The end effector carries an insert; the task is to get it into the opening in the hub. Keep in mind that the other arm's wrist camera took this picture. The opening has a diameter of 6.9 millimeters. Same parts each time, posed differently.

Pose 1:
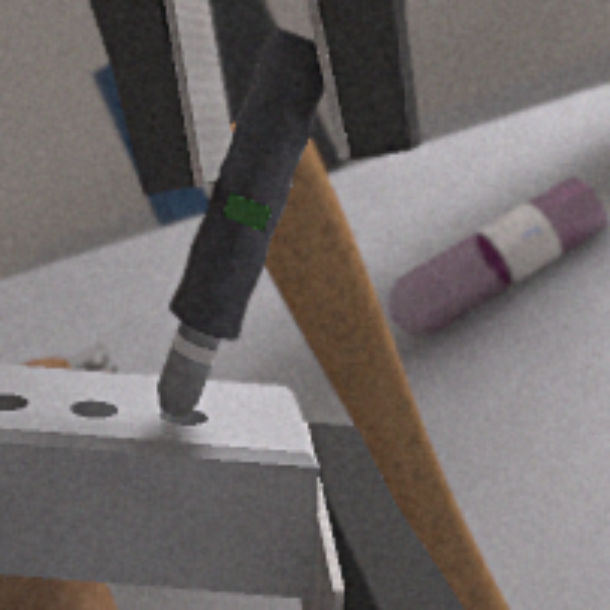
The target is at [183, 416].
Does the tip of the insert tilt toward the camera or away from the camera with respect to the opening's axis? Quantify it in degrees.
Away, 4 degrees
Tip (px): [172, 409]

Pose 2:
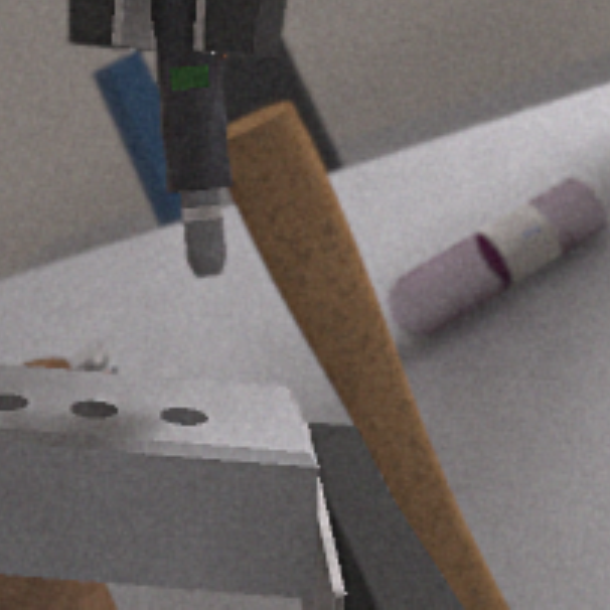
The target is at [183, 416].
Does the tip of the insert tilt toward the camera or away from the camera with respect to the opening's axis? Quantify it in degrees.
Toward, 4 degrees
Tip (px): [208, 275]

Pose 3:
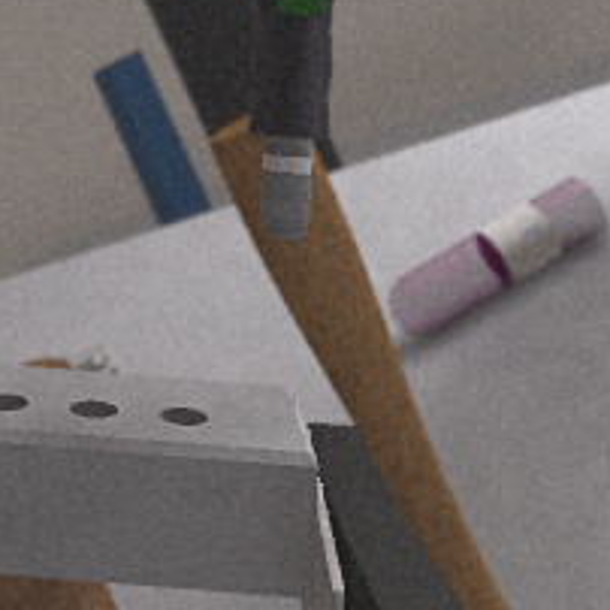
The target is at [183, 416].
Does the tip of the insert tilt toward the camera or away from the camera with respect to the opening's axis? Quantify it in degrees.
0 degrees
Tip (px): [283, 237]

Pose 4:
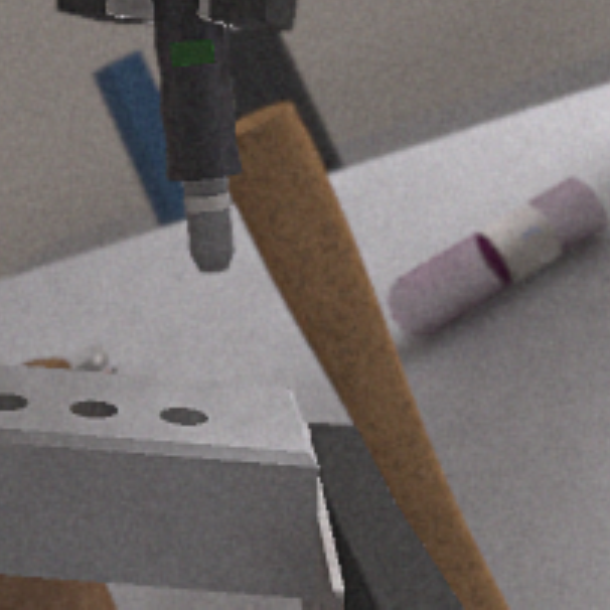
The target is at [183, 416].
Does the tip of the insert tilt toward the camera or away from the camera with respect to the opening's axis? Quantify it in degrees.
Away, 1 degree
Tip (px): [214, 270]

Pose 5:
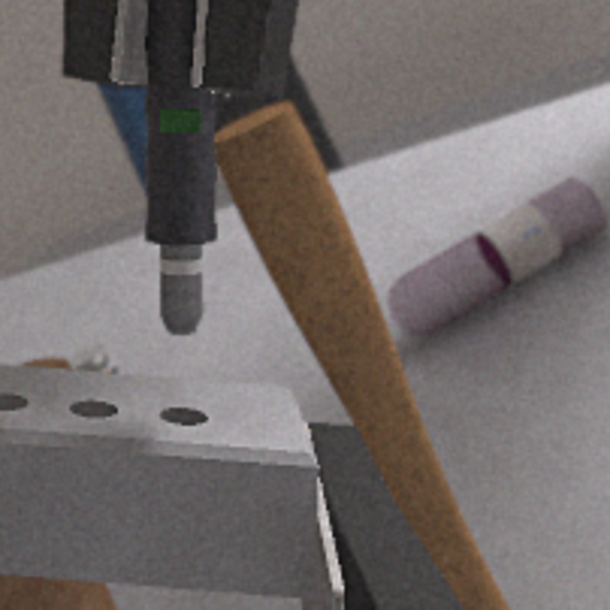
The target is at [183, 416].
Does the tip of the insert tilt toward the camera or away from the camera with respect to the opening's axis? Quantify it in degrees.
Away, 1 degree
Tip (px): [181, 331]

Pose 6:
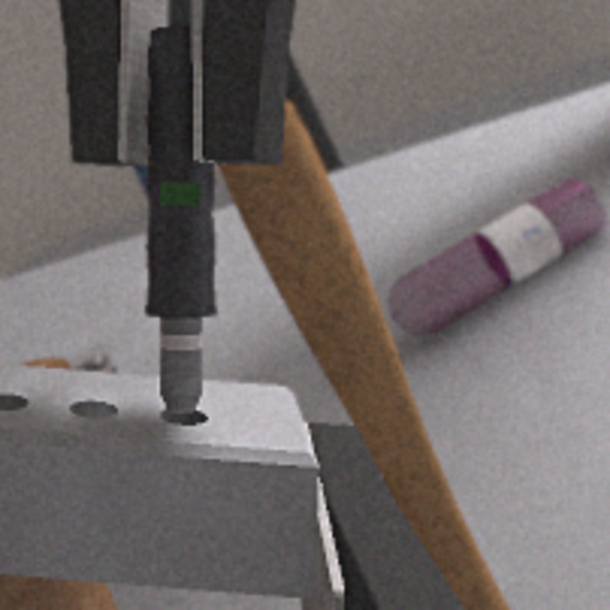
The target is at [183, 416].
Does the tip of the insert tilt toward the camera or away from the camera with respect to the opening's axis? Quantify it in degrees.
Toward, 6 degrees
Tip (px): [181, 409]

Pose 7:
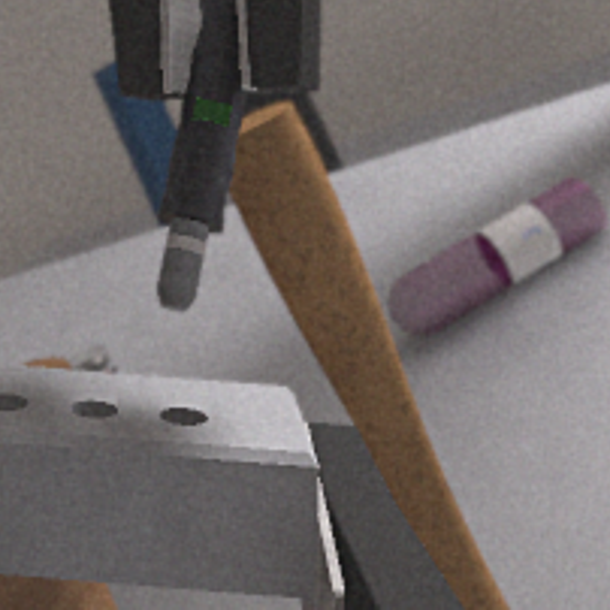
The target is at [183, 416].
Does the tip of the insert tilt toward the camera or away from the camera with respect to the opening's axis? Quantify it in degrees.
Toward, 20 degrees
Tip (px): [173, 309]

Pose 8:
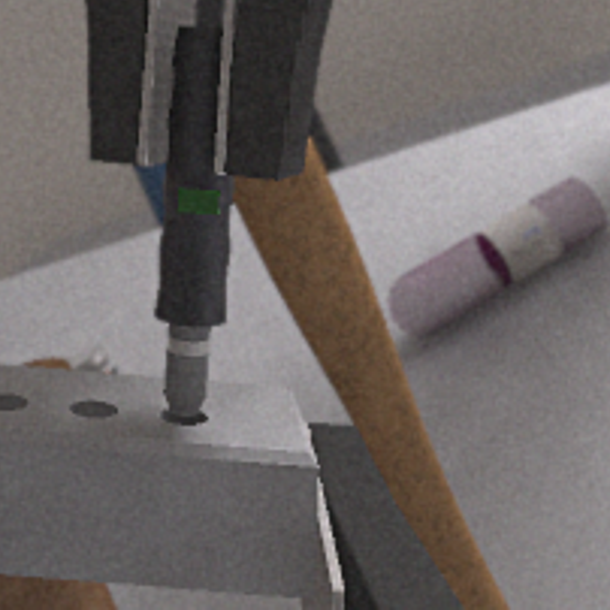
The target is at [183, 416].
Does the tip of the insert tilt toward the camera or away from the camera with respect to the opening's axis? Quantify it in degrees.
0 degrees
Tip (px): [184, 411]
